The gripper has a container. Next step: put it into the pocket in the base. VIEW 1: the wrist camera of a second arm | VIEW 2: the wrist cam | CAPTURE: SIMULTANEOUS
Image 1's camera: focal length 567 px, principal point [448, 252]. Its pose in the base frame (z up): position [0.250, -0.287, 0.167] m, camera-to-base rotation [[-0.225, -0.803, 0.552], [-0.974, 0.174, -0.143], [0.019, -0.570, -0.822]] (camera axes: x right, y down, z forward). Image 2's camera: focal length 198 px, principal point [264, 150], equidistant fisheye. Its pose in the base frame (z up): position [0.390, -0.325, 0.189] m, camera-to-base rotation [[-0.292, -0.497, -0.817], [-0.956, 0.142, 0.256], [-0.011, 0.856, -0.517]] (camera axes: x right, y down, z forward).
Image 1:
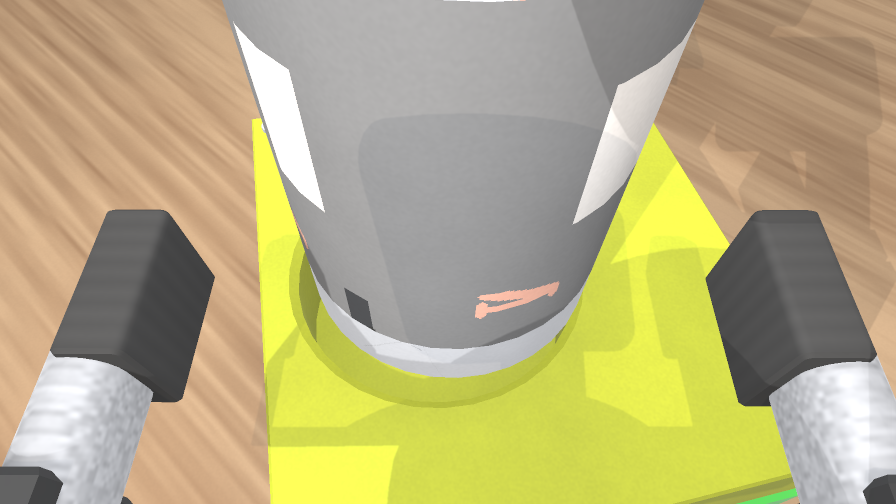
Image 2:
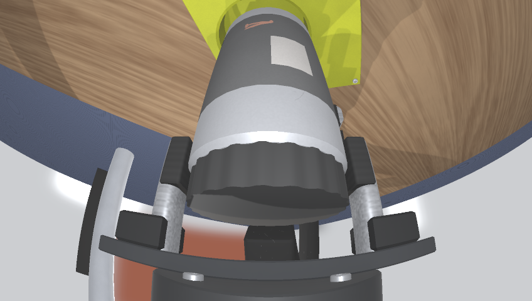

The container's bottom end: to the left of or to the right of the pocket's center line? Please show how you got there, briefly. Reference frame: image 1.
Leading end at [449, 255], pocket at [437, 265]
Gap along the axis ≈ 7.7 mm
Pushed straight in, it lands at [449, 273]
Its miss has a component of 12.3 px right
Scale that way ≈ 4.09 px/mm
Offset = 12.3 / 4.09 = 3.0 mm
So: right

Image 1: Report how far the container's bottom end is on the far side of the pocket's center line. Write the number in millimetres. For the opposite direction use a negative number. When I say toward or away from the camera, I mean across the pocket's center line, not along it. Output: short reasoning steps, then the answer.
Image 1: leading end at [449, 255], pocket at [437, 265]
Image 2: leading end at [267, 45], pocket at [263, 38]
Let g be the gap along the axis, d the offset away from image 1's camera, and s the offset to the right in image 1
s ≈ 3.0 mm
In image 1 it looks 2.2 mm out along the axis: 0.55 g + 0.83 d - 0.02 s = 2.2
In image 2 it looks 5.3 mm out along the axis: 0.45 g - 0.89 d - 0.08 s = 5.3
Solving: g = 7.7 mm, d = -2.4 mm
So: -2.4

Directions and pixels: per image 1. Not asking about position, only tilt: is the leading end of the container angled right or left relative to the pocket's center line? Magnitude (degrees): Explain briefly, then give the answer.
Leading end at [449, 255]
50 mm back along its center line: [456, 78]
If it were straight, that would be at [456, 78]
The difference has a component of 0.0 px right
At about 6.27 px/mm, that's 0.0 / 6.27 = 0.0 mm
Its rear end leans asin(0.0 / 50) = 0° that way
So: 0°

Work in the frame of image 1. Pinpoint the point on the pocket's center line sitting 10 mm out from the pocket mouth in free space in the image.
[437, 241]

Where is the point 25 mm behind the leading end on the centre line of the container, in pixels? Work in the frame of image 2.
[267, 64]

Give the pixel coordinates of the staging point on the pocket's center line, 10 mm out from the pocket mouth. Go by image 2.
[263, 44]

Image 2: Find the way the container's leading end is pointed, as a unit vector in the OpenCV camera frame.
[0.01, -0.86, 0.52]

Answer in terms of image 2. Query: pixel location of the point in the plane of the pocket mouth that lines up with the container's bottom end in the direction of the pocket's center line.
[267, 40]
